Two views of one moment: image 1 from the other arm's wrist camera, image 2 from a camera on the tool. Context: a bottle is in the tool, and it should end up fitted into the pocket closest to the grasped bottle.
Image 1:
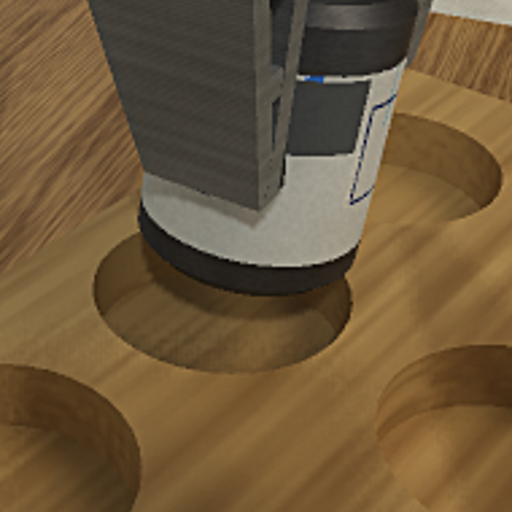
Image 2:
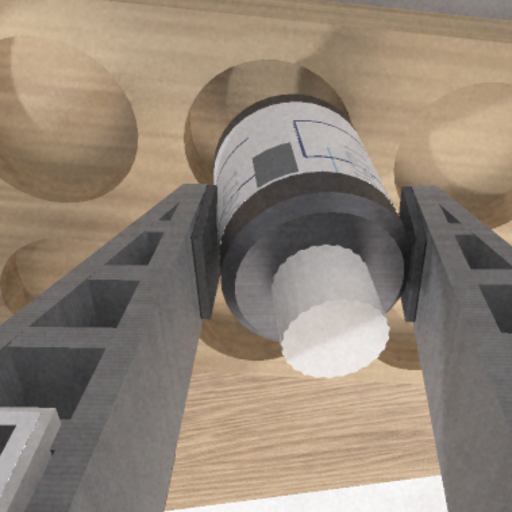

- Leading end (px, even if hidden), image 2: [287, 161]

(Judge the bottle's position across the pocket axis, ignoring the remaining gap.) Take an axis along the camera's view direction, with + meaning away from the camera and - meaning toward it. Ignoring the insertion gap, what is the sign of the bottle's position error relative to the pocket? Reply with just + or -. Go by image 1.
+

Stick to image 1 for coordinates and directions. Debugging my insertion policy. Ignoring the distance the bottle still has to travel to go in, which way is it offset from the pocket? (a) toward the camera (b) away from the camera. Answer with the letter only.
b
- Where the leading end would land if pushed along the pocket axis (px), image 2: [287, 149]
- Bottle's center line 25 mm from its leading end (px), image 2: [306, 231]
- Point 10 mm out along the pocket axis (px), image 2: [268, 166]

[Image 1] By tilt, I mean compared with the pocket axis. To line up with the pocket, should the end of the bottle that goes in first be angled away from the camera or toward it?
away

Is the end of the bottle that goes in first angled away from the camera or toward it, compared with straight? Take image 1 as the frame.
toward
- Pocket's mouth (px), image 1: [221, 288]
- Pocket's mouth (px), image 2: [269, 145]

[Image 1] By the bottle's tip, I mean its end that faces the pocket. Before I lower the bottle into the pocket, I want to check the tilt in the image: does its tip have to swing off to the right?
Yes

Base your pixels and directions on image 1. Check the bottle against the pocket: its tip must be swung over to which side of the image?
Right
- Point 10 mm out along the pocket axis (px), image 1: [226, 228]
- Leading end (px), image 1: [244, 243]
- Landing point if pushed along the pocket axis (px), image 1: [241, 277]
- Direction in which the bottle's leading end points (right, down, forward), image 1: [-0.12, 0.86, 0.49]

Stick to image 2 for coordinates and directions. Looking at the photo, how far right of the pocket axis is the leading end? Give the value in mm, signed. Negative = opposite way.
3.8
